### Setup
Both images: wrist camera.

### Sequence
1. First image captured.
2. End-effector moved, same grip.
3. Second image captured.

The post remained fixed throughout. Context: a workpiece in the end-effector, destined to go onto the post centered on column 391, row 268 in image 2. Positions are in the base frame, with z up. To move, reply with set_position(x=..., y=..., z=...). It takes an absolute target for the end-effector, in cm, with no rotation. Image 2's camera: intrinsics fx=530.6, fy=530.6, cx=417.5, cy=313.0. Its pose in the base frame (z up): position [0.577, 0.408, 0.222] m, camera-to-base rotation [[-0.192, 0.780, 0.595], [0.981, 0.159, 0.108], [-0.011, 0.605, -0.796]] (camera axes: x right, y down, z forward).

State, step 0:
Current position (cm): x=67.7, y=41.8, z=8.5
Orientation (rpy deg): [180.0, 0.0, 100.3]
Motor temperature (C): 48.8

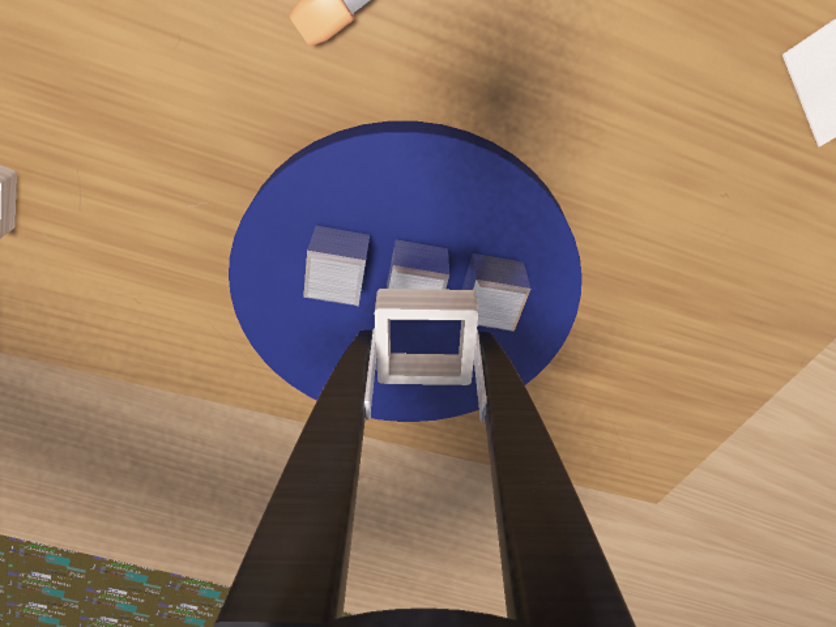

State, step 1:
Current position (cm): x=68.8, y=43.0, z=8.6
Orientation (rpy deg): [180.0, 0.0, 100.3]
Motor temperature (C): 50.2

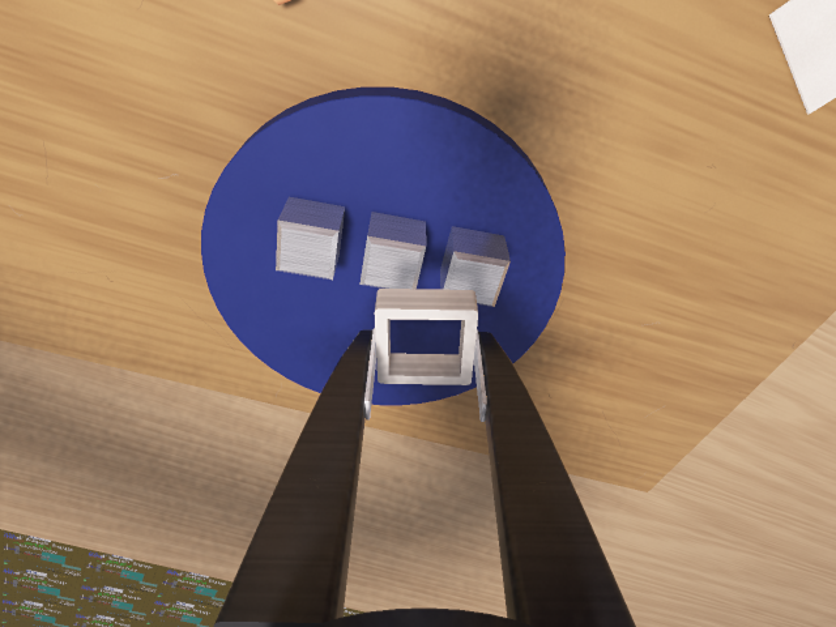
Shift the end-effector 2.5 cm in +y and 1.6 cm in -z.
set_position(x=68.8, y=45.5, z=7.0)
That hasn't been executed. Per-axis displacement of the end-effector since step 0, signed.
x=1.1, y=1.2, z=0.1
